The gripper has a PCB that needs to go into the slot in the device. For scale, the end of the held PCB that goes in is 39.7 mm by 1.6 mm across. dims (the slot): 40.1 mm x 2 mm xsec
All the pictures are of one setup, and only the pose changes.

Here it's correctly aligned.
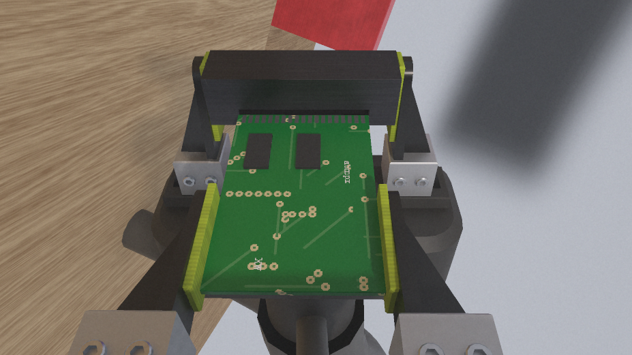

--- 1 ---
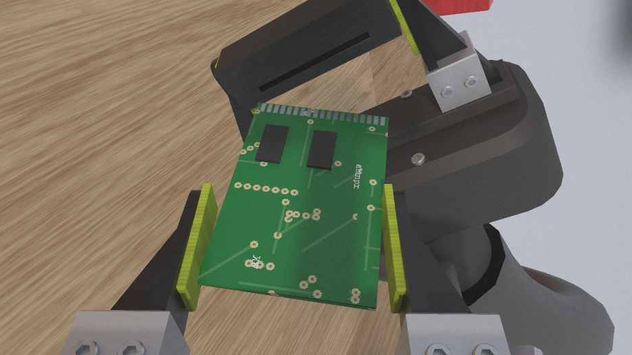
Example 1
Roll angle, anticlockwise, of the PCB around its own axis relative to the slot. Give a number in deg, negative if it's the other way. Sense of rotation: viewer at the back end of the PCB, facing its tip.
-32

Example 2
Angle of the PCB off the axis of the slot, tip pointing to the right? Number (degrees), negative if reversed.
7

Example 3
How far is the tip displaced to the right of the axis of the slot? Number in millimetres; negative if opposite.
4.0

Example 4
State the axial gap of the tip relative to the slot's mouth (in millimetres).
15.6

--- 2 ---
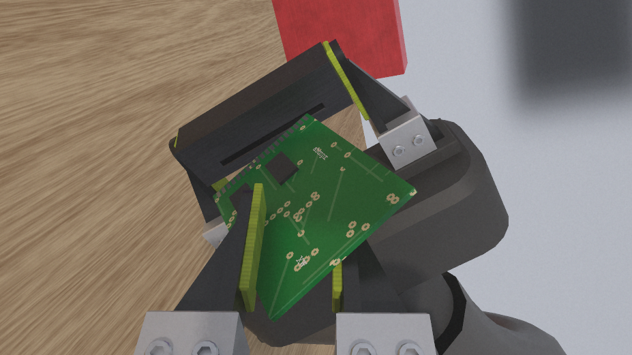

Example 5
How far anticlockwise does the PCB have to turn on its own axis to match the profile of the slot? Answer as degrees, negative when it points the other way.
-3

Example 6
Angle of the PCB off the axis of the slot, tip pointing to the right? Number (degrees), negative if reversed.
-15

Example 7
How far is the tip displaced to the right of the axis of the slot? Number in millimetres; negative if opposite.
-3.8

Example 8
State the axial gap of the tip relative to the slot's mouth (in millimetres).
8.4

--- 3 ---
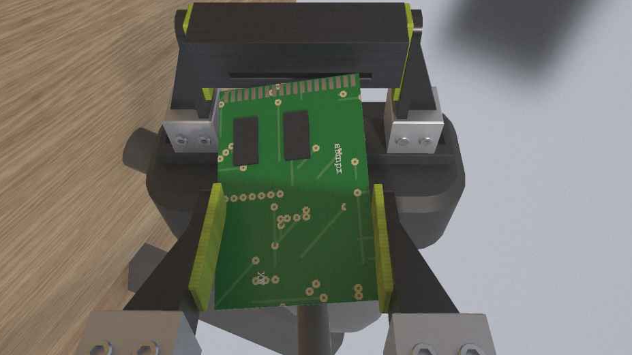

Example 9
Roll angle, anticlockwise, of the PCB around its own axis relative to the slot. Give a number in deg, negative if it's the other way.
9

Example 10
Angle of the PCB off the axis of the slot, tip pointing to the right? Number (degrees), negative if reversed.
-5

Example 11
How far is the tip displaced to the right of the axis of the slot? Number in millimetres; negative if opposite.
-3.2

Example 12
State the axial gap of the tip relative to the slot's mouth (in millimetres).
2.7

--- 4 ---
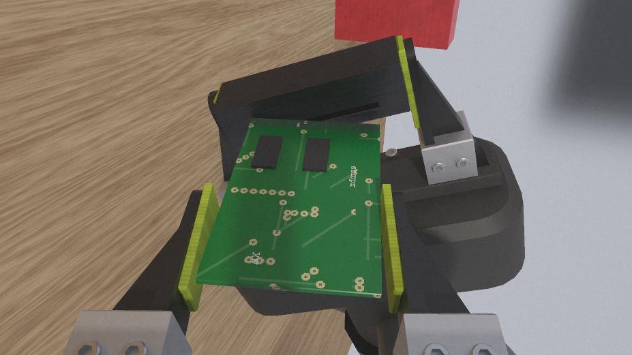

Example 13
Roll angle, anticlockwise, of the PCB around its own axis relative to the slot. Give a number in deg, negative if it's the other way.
-18

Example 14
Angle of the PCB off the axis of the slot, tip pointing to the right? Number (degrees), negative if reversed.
4

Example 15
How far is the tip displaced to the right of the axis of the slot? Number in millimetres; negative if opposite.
-0.1

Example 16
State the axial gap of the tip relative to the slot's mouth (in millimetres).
1.4

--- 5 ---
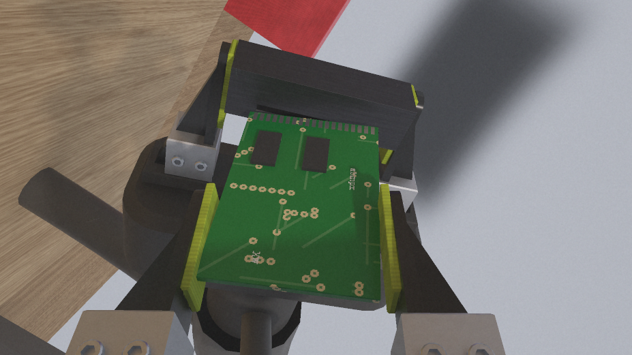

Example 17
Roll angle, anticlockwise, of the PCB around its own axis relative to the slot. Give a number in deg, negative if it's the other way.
11

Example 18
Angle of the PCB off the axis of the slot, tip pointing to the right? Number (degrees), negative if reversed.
4

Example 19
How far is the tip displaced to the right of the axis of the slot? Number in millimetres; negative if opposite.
-1.4

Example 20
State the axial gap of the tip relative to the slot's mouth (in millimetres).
4.1

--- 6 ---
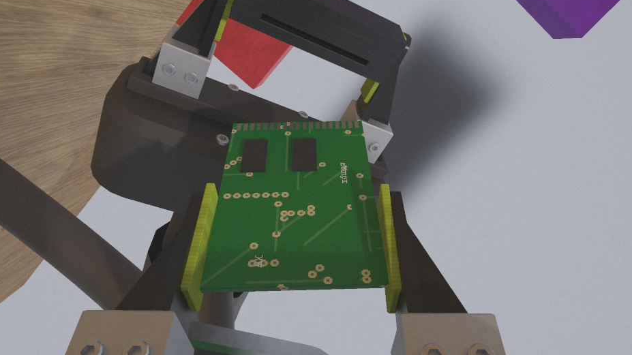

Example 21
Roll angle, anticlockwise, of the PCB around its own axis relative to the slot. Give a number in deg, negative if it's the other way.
26

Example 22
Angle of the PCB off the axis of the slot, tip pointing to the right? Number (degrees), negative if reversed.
0

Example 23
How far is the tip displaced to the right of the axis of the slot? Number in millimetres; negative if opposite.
-6.5

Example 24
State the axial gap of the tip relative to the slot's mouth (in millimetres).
29.6

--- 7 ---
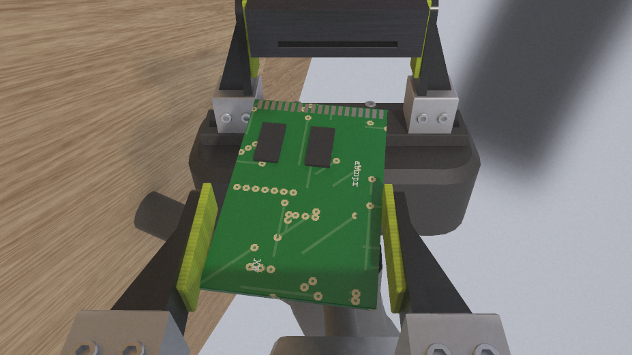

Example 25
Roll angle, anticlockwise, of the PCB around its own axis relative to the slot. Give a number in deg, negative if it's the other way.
0

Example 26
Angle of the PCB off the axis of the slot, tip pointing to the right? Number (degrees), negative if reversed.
7

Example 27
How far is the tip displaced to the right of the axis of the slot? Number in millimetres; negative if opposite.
-5.4

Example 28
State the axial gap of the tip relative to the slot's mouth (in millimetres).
28.1
